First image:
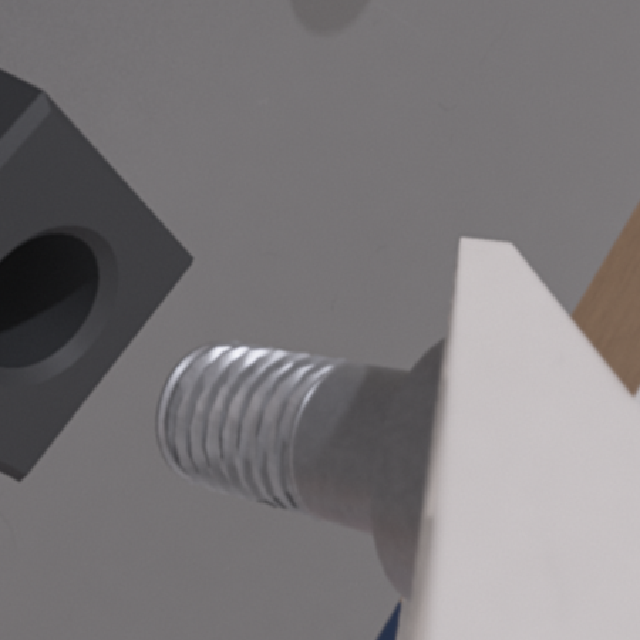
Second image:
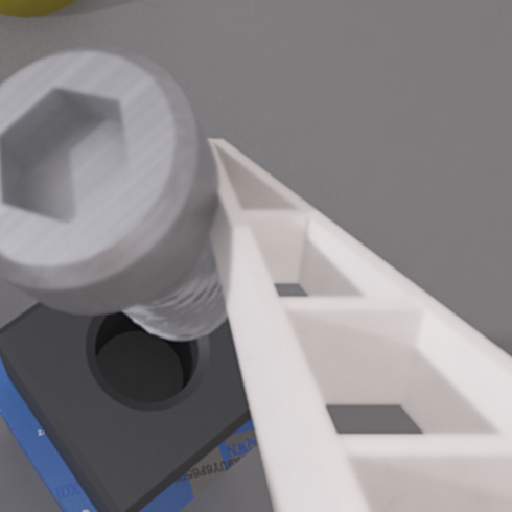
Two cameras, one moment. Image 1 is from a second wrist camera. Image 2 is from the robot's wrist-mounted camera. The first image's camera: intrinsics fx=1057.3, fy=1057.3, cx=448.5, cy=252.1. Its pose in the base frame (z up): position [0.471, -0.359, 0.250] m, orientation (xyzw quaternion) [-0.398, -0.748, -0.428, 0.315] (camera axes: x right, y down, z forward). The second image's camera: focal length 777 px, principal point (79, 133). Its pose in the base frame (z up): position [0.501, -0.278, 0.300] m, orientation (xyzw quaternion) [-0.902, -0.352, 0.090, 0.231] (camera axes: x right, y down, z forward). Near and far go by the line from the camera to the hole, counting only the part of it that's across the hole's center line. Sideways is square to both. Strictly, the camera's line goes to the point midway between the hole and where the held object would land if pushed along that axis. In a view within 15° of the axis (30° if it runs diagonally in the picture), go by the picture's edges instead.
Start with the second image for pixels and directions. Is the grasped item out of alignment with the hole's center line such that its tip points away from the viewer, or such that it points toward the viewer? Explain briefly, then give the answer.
Tip at (183, 285)
50 mm back along its center line: (78, 171)
If it were straight, that would be at (233, 153)
The difference has a component of 55.0 px toward the viewer
At about 7.52 px/mm, that's 55.0 / 7.52 = 7.3 mm
Its rear end leans asin(7.3 / 50) = 8° that way, so its tip points away from the viewer
So: away
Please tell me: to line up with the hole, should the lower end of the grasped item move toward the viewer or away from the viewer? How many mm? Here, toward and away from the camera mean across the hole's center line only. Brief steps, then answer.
The second image: tip at (183, 285), hole at (147, 346)
The first image: tip at (211, 411), hole at (47, 307)
Let g be the gap along the axis, d the offset away from the second image's camera, and s the offset to the right in the second image
s ≈ 2.5 mm
In the second image it looks 11.7 mm out along the axis: 0.25 g + 0.97 d - 0.03 s = 11.7
In the first image it looks 25.3 mm out along the axis: 0.74 g + 0.6 d + 0.32 s = 25.3
Solving: g = 29.4 mm, d = 4.6 mm
So: toward, 4.6 mm
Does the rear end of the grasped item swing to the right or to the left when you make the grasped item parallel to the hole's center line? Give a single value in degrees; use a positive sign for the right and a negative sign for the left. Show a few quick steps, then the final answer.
Tip at (183, 285)
50 mm back along its center line: (78, 171)
If it were straight, that would be at (233, 153)
The difference has a component of 140.1 px to the left
At about 8.44 px/mm, that's 140.1 / 8.44 = 16.6 mm
Its rear end leans asin(16.6 / 50) = 19° that way, so its tip points to the right
So: 19
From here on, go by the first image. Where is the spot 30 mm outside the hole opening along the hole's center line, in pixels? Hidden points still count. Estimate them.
(195, 401)
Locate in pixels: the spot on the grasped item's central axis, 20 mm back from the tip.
(317, 435)
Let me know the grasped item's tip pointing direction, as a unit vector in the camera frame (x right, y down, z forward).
[-0.80, -0.06, 0.60]
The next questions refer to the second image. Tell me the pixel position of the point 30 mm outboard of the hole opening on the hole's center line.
(161, 304)
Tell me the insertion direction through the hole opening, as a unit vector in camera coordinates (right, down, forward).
[0.00, 0.48, 0.88]
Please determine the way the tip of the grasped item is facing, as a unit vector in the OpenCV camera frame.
[0.36, 0.44, 0.82]
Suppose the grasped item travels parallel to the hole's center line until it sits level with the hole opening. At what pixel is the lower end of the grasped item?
(166, 329)
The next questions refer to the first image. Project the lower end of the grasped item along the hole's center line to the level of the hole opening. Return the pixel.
(68, 320)
